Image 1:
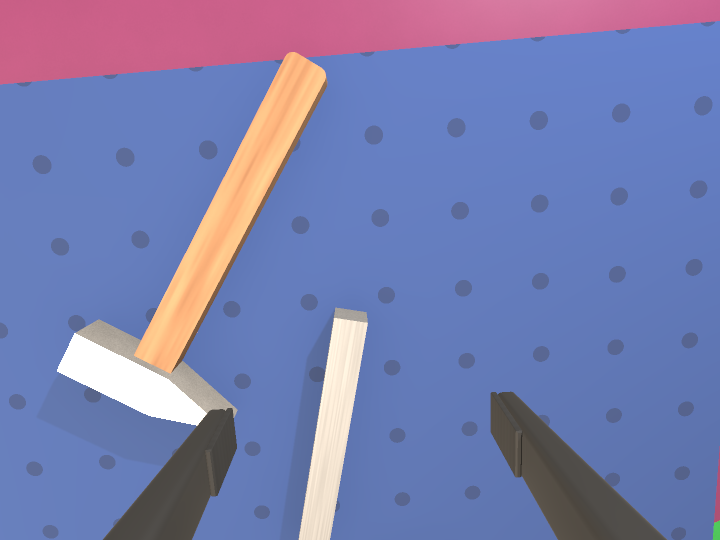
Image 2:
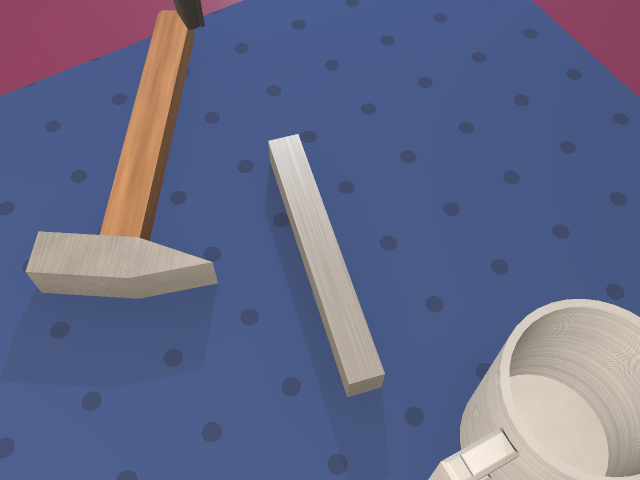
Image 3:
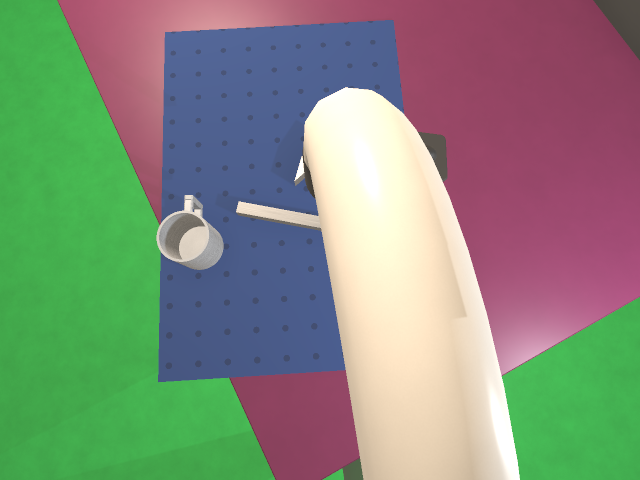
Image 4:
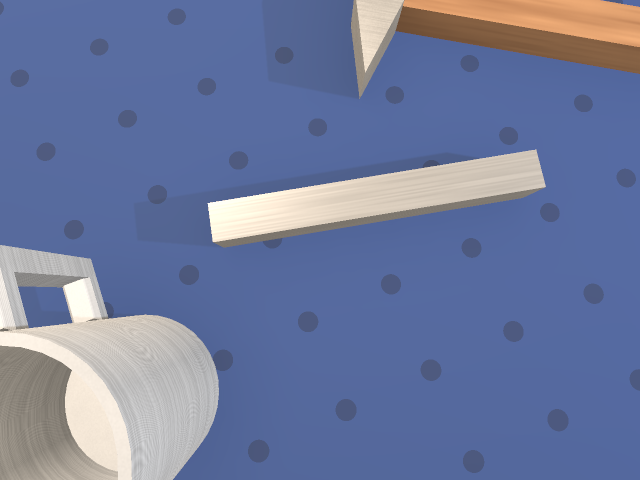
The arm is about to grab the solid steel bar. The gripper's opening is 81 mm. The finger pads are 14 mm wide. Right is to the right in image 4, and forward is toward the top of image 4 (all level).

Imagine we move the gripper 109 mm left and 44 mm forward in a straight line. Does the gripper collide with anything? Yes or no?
No
